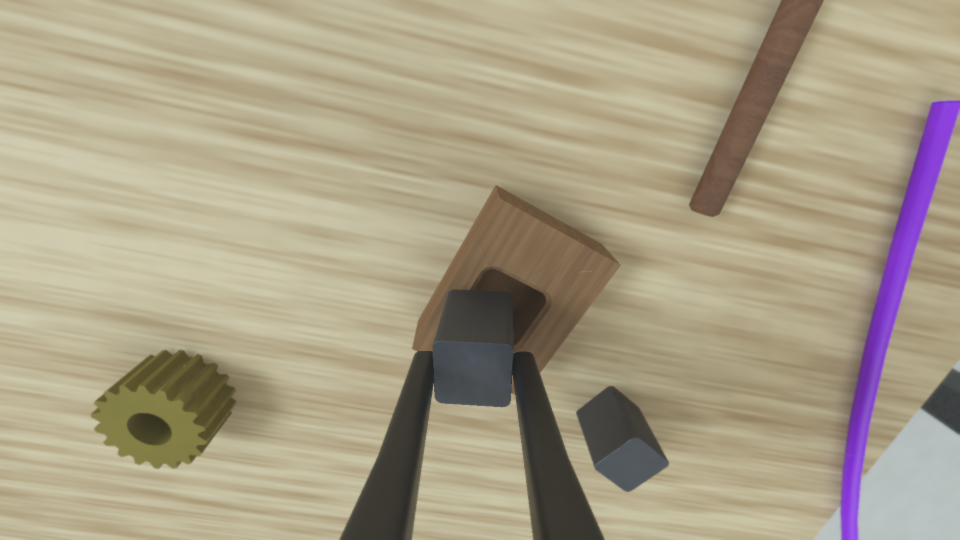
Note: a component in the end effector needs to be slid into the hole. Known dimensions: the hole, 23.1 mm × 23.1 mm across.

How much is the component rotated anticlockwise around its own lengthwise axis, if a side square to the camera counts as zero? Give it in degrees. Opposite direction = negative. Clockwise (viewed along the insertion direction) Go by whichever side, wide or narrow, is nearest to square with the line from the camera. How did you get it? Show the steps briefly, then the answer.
Across its leading end, its midline runs from (447, 317) to (511, 320)
Square to the camera, that would run from (447, 314) to (511, 322)
So it's rolled about 5° anticlockwise
So: +5
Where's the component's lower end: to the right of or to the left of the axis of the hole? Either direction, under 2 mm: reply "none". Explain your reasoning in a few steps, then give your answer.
Leading end at (479, 318), hole at (502, 311)
Gap along the axis ≈ 2.3 mm
Pushed straight in, it lands at (479, 315)
Its miss has a component of 23.0 px to the left
Scale that way ≈ 3.07 px/mm
Offset = 23.0 / 3.07 = 7.5 mm
So: Left
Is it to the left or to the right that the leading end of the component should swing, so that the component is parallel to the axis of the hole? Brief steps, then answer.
Leading end at (479, 318)
20 mm back along its center line: (474, 356)
If it were straight, that would be at (481, 354)
The difference has a component of 6.8 px to the left
At about 3.6 px/mm, that's 6.8 / 3.6 = 1.9 mm
Its back end leans asin(1.9 / 20) = 5° that way, so its leading end points to the right
So: Left
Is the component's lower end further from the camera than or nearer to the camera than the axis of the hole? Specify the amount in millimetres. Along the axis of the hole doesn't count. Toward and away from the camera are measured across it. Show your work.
Leading end at (479, 318), hole at (502, 311)
Gap along the axis ≈ 2.3 mm
Pushed straight in, it lands at (479, 315)
Its miss has a component of 1.2 px further from the camera
Scale that way ≈ 2.69 px/mm
Offset = 1.2 / 2.69 = 0.4 mm
So: Further, 0.4 mm
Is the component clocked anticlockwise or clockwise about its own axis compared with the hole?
Anticlockwise
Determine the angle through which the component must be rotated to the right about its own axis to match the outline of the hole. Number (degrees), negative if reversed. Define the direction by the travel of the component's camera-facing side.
+29
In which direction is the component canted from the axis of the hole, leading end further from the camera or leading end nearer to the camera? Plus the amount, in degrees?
Nearer, 1°
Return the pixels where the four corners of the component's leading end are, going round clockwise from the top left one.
(447, 288), (513, 291), (510, 346), (448, 343)
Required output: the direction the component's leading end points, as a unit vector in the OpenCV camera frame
[0.08, -0.42, 0.90]
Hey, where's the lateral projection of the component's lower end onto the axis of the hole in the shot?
(502, 315)
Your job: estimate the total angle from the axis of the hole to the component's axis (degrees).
6°
